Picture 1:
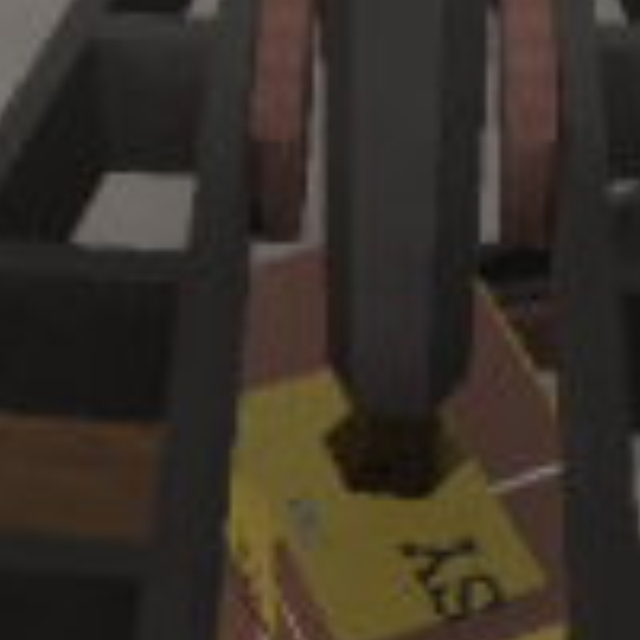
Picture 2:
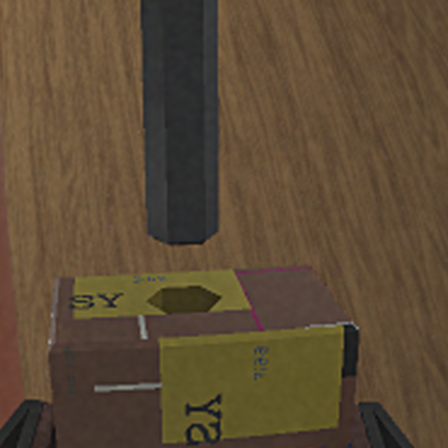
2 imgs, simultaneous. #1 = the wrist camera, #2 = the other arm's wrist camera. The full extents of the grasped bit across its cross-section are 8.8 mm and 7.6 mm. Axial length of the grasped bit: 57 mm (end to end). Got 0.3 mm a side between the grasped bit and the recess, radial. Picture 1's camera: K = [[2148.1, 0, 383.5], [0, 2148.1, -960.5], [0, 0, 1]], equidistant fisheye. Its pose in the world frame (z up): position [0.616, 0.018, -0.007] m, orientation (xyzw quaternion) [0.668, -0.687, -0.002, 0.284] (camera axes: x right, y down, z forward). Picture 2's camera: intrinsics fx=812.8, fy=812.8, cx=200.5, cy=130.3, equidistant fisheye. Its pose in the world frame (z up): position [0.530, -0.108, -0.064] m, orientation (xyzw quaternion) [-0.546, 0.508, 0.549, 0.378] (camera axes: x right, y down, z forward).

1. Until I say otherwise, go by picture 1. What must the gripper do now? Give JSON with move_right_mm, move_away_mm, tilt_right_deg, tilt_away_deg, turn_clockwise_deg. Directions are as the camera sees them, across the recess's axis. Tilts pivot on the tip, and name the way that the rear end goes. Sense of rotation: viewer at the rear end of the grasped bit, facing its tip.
{"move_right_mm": 0.0, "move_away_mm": 0.0, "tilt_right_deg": 0, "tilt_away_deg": 0, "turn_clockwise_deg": 0}
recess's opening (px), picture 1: (396, 445)
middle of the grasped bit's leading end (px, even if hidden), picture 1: (398, 371)
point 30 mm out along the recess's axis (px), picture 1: (404, 140)
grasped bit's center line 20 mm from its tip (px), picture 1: (402, 162)
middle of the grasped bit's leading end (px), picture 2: (183, 236)
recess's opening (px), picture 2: (184, 299)
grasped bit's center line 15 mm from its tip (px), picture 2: (181, 112)
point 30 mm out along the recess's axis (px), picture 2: (180, 55)
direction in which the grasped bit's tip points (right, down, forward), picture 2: [0.01, 0.98, 0.20]
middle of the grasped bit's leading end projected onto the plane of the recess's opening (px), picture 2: (184, 299)
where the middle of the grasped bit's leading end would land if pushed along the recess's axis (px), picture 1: (396, 445)
